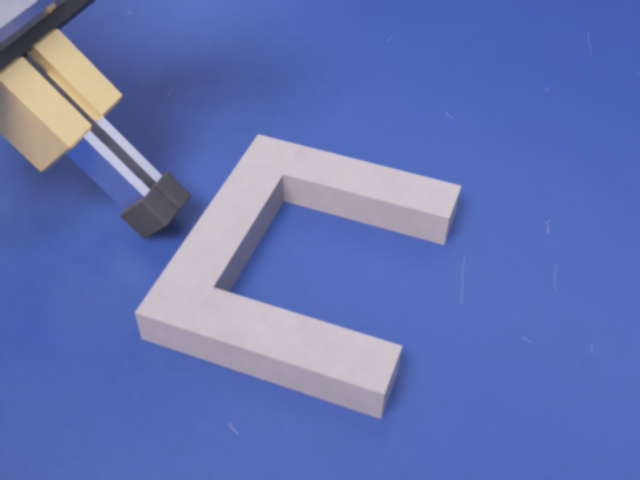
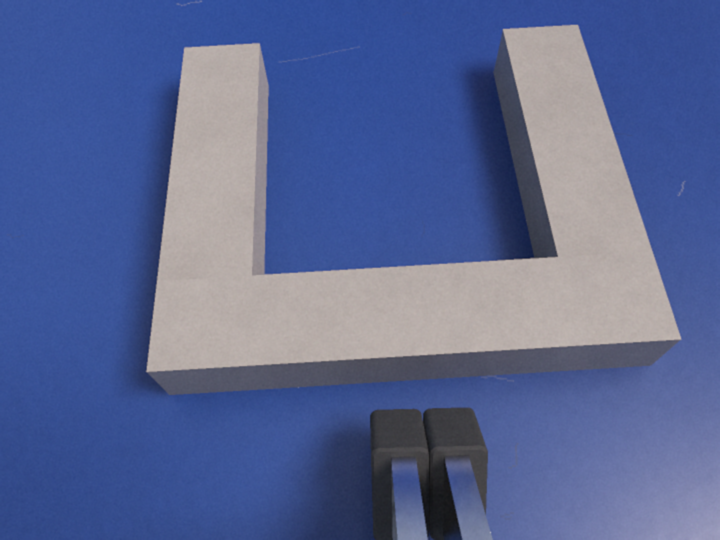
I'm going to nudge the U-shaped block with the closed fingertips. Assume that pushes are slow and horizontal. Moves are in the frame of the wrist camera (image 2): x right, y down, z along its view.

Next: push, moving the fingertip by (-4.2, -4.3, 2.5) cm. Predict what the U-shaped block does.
It slides, and turns clockwise by about 25° (seen from above).

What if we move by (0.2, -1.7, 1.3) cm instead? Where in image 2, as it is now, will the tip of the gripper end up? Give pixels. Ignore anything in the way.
(424, 357)
